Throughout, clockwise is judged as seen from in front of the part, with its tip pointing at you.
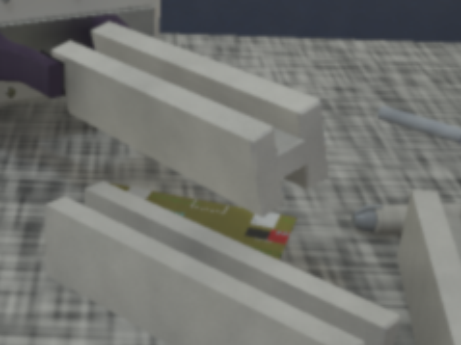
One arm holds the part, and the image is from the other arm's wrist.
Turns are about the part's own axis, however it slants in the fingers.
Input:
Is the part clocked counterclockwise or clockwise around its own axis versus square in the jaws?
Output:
Counterclockwise
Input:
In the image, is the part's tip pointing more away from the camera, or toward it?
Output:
Toward
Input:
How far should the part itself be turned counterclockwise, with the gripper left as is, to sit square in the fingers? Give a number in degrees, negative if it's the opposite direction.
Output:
-16
